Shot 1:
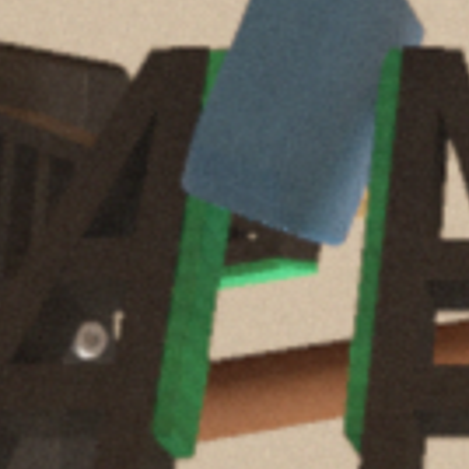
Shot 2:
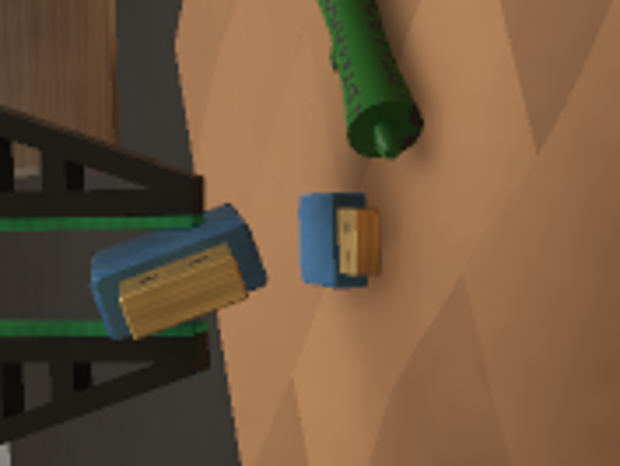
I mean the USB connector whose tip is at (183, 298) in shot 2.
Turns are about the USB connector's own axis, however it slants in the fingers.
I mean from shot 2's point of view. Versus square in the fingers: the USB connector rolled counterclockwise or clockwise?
counterclockwise
